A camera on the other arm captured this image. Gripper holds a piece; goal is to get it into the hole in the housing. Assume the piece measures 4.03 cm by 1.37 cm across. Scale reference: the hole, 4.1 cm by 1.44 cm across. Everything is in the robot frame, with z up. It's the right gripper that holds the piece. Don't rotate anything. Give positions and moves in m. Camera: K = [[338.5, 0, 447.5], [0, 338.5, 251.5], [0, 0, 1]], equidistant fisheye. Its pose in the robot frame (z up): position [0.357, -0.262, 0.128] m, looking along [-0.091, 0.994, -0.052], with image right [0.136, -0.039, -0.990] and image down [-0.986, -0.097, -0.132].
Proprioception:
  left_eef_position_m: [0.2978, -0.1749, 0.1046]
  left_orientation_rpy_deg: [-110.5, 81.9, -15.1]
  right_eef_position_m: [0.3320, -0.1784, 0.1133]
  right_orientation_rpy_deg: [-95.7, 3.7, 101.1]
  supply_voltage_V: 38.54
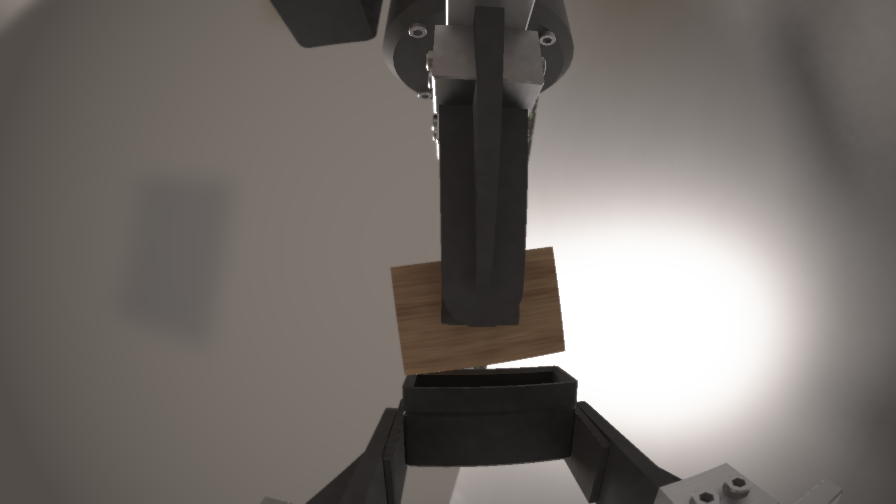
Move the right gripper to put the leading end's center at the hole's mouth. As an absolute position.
[0.3255, -0.1755, 0.1104]
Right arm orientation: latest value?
[-95.7, 3.7, 101.1]
